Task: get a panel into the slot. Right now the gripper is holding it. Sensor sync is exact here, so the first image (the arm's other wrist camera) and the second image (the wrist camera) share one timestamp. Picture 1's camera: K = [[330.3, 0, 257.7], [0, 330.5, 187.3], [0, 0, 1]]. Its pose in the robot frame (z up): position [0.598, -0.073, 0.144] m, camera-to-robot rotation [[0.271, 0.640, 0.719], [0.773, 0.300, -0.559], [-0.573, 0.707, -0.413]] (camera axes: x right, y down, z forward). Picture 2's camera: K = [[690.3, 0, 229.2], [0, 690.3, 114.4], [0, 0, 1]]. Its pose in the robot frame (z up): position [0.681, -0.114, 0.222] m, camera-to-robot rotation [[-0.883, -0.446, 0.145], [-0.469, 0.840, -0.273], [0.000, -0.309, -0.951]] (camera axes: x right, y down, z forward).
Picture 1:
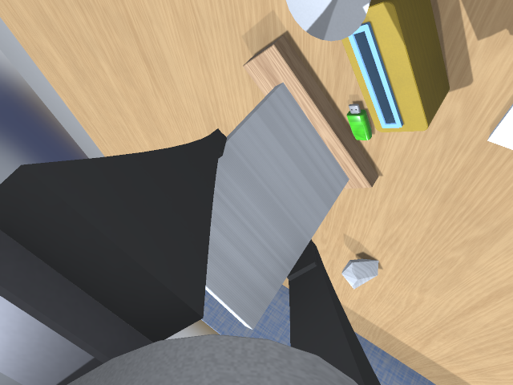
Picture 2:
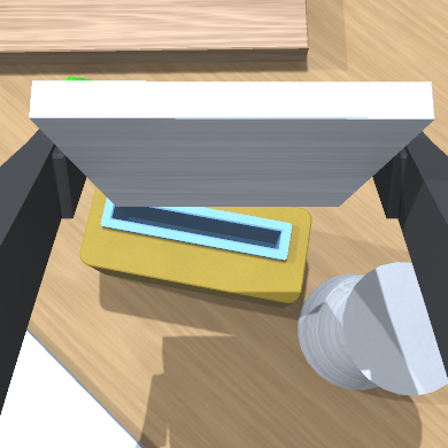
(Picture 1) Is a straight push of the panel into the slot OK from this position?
No. Turn the panel 10.4° clockwise, as seen from its back end. Shift the panel 8.3 mm right and 6.8 mm to the far side. Then guide it straight in.
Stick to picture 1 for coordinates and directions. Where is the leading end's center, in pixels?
(314, 135)
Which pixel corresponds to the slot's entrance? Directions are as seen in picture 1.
(375, 82)
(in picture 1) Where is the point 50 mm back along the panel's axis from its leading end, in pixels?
(251, 216)
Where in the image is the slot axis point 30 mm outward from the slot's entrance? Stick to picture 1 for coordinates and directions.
(350, 116)
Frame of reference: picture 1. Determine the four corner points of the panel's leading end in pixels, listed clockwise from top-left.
(275, 85), (283, 81), (349, 179), (340, 179)
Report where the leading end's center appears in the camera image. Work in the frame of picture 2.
(227, 196)
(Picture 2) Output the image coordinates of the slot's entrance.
(196, 224)
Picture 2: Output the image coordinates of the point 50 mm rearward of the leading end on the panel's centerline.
(229, 150)
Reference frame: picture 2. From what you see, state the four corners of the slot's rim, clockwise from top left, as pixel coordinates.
(115, 200), (281, 231), (278, 249), (111, 218)
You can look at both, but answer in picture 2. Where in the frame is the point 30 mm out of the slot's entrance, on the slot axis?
(191, 208)
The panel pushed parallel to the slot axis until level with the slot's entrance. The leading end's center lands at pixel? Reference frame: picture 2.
(228, 230)
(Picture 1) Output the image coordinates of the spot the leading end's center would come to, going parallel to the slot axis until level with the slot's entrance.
(369, 64)
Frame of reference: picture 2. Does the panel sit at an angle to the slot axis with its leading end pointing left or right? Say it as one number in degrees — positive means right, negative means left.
-0.7
